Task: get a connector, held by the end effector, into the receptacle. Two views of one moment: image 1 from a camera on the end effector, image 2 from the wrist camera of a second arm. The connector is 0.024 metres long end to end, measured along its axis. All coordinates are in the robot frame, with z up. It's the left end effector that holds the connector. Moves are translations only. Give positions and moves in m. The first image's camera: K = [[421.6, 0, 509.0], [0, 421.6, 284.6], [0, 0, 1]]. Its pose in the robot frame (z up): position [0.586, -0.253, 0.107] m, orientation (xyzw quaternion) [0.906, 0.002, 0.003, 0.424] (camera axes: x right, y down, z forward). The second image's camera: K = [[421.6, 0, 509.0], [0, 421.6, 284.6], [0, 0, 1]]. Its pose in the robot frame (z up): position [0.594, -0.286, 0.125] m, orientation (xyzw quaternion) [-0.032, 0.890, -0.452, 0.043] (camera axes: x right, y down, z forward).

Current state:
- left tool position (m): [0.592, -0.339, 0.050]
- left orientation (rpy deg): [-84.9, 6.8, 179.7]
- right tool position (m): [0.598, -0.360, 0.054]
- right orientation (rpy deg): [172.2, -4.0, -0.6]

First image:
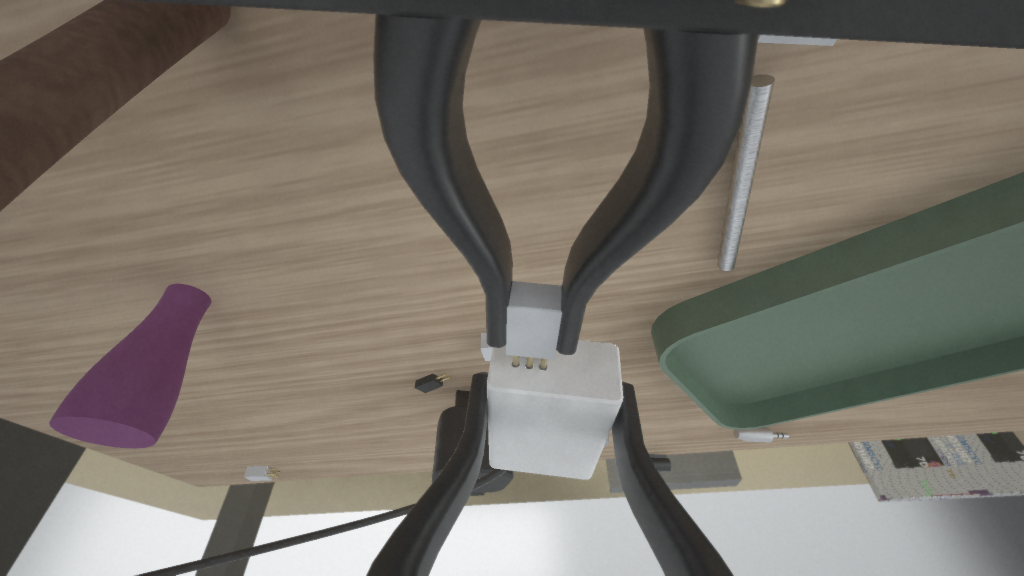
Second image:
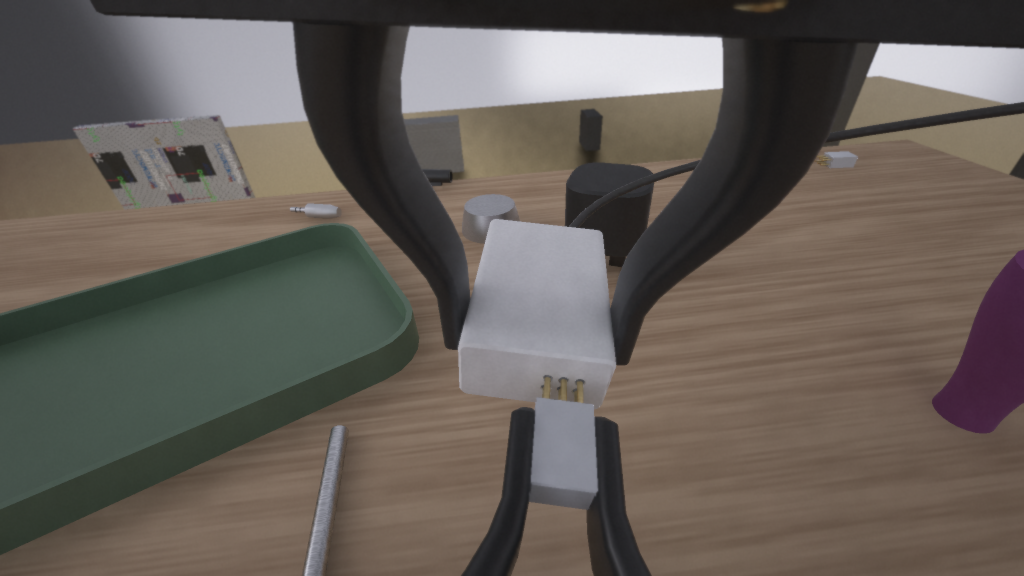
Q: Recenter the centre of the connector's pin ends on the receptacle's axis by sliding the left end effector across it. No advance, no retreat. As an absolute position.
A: [0.592, -0.339, 0.050]
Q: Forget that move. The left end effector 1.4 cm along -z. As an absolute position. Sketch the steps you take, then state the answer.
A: Now at [0.592, -0.339, 0.050]
Move by [0.000, 0.000, -0.014]
x: 0.592 + 0.000 = 0.592
y: -0.339 + 0.000 = -0.339
z: 0.050 - 0.014 = 0.036
=> [0.592, -0.339, 0.036]
